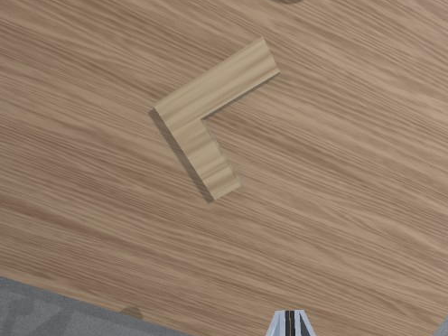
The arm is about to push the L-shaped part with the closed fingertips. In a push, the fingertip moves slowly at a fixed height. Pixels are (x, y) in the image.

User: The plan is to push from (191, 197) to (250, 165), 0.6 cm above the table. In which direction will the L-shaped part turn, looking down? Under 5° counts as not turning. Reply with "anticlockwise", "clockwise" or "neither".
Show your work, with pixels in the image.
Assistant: In the image, it goes mostly right.
The center of mass is at (213, 118).
The push's line passes below the center of mass.
Pushing right, below the center of mass, turns it counterclockwise.
Answer: anticlockwise
